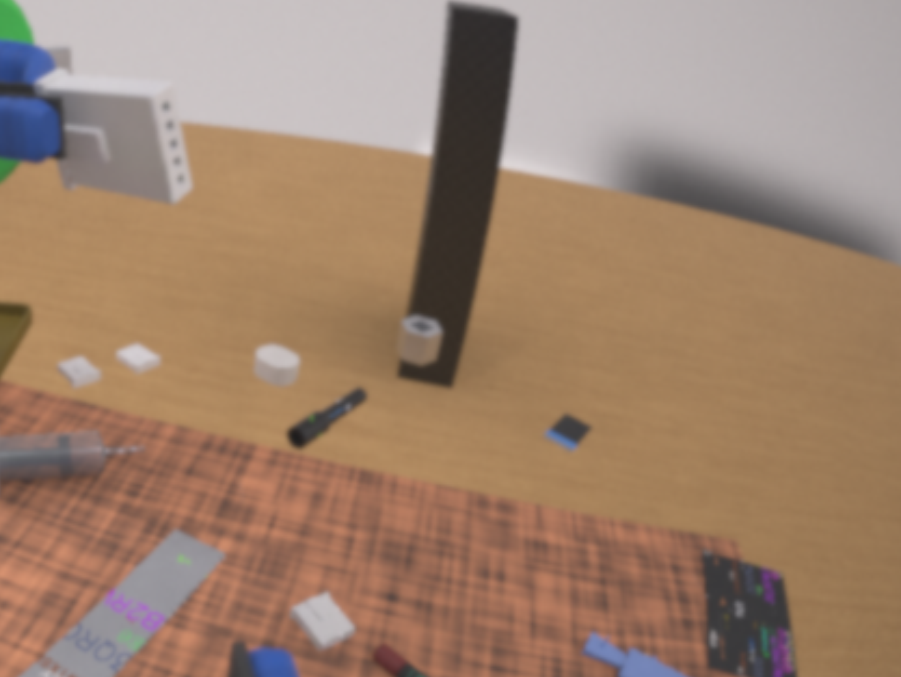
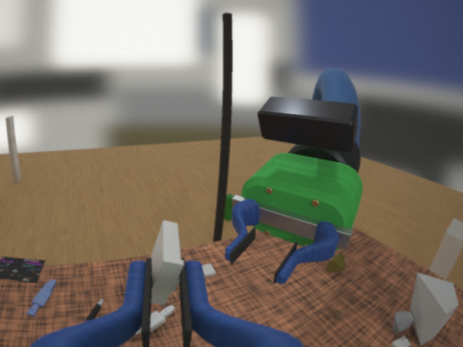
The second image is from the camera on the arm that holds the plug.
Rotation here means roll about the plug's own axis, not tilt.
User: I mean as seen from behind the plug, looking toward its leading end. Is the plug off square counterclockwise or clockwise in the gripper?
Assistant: Clockwise
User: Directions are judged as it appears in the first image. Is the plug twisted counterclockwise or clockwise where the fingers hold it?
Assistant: Counterclockwise
